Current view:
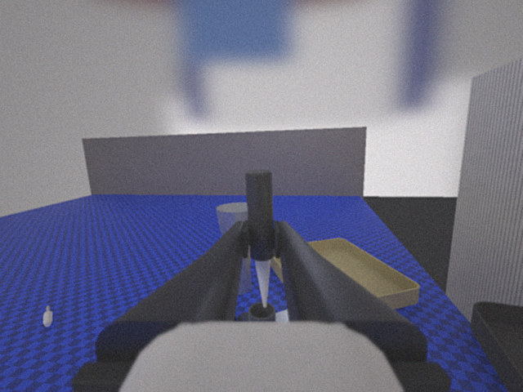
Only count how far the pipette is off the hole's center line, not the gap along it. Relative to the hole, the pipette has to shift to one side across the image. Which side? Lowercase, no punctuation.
left
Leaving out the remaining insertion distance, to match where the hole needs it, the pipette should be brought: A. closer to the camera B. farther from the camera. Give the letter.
A
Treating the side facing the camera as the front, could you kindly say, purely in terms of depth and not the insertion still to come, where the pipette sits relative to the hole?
Behind it
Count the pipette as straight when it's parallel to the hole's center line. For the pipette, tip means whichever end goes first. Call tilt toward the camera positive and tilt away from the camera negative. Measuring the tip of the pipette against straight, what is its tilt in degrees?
-3°
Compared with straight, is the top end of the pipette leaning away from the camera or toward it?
Toward
